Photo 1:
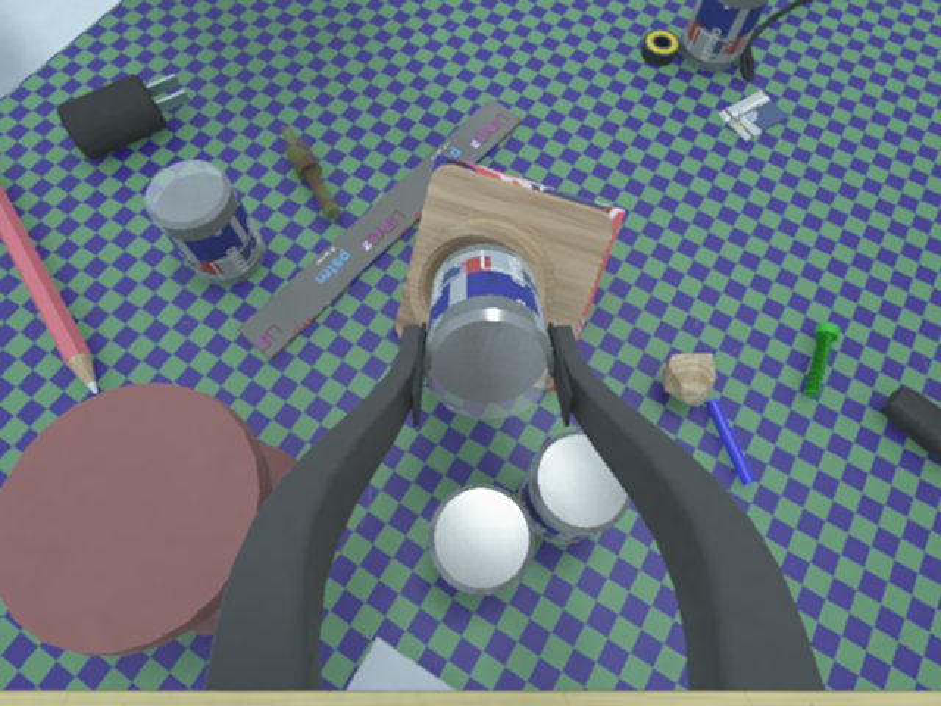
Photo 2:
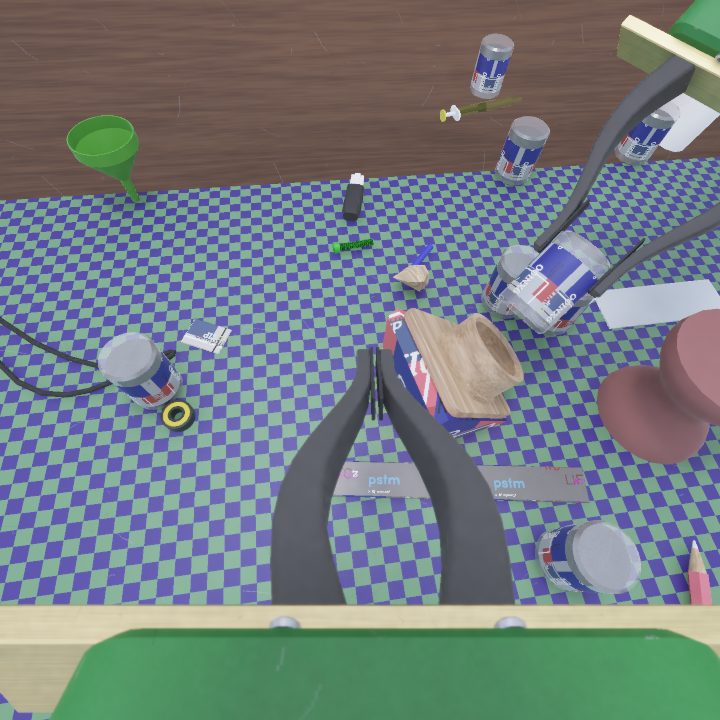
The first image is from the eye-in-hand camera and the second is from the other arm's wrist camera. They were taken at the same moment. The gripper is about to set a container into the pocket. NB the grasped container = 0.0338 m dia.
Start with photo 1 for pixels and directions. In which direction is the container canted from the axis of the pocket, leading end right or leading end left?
Left
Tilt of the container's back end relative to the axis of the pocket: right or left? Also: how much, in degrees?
Right, 13 degrees
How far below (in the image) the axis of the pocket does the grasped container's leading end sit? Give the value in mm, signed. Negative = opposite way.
-7
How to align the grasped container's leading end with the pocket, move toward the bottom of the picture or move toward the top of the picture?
Down
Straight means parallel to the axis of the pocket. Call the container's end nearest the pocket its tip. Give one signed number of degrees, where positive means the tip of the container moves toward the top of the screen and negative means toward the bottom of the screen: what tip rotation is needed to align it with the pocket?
-11
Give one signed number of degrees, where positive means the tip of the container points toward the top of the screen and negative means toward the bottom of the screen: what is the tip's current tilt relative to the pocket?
11
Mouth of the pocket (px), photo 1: (474, 295)
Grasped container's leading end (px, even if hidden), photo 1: (484, 290)
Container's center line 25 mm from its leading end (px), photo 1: (486, 325)
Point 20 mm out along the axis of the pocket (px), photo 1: (462, 309)
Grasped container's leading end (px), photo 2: (518, 316)
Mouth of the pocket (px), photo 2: (498, 346)
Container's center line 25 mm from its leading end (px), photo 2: (551, 283)
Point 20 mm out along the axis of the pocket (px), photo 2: (526, 328)
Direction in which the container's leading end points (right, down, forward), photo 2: [-0.64, 0.71, 0.30]
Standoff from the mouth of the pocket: 22 mm
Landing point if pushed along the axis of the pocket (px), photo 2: (487, 336)
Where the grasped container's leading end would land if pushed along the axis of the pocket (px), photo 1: (496, 276)
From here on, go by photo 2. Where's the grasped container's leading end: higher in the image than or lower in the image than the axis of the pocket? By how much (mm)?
Higher, 9 mm
